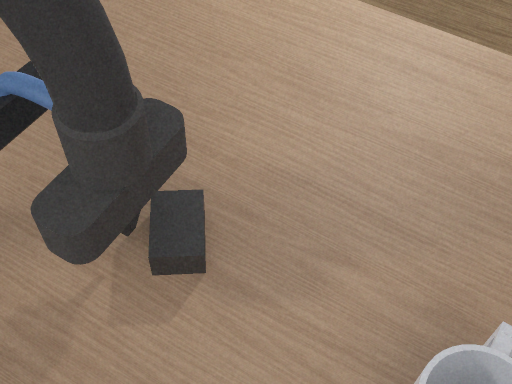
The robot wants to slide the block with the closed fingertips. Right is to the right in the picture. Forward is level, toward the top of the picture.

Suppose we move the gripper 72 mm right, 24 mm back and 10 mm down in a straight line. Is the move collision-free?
No.
